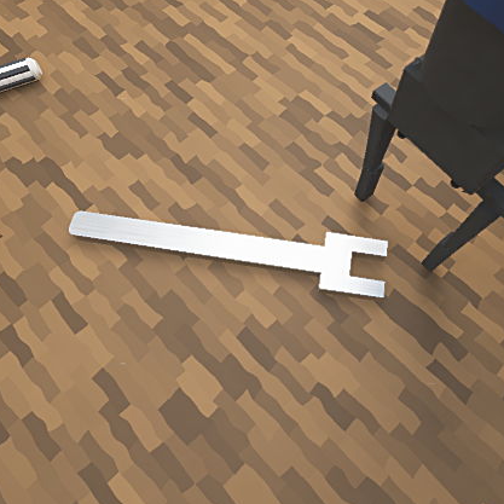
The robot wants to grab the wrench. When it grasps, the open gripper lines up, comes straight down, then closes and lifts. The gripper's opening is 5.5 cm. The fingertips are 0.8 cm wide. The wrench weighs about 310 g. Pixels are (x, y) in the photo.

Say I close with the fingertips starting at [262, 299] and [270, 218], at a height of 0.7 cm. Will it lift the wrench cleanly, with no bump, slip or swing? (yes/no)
yes
